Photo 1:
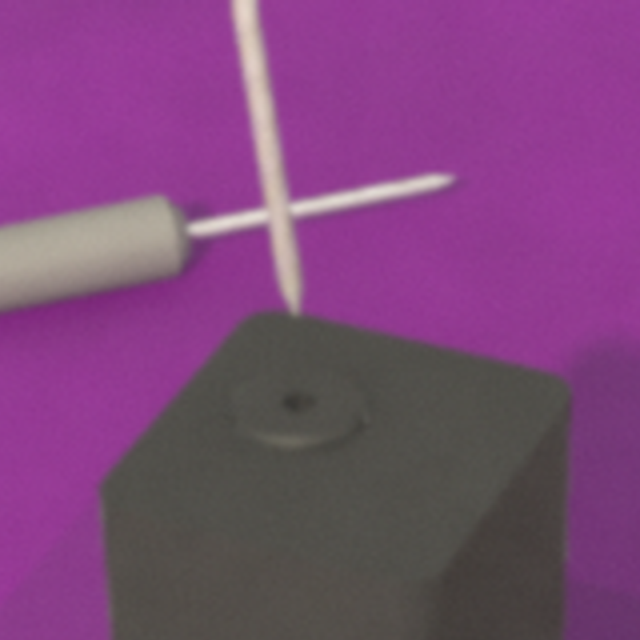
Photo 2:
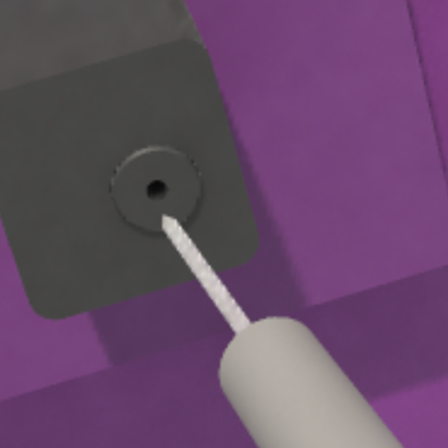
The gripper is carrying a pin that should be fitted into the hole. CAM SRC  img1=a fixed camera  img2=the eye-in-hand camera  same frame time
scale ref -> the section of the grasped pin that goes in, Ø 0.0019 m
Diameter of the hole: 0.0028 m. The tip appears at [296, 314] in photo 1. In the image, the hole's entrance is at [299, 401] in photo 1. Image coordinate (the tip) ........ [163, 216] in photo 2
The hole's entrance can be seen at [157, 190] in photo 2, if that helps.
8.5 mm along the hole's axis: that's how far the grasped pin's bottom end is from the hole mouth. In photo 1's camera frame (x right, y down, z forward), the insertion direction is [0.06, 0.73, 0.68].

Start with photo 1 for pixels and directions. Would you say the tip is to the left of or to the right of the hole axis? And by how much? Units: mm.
0.0 mm
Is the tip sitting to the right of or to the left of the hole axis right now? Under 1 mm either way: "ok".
ok
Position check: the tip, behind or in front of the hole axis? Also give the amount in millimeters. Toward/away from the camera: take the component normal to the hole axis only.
0.0 mm
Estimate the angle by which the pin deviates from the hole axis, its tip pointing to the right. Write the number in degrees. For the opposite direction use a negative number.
6.9
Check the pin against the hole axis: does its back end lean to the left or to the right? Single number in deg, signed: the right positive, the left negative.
-6.9
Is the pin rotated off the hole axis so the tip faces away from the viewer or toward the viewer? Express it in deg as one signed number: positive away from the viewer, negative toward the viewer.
-7.1
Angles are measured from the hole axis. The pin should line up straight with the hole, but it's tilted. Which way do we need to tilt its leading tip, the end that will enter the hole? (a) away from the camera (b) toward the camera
a
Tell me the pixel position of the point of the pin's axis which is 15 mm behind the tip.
[268, 144]
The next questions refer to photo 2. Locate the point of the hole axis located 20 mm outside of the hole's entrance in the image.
[174, 255]
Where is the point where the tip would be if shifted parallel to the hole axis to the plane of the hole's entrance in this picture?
[157, 190]
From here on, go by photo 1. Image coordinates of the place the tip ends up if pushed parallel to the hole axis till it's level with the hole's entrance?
[299, 401]
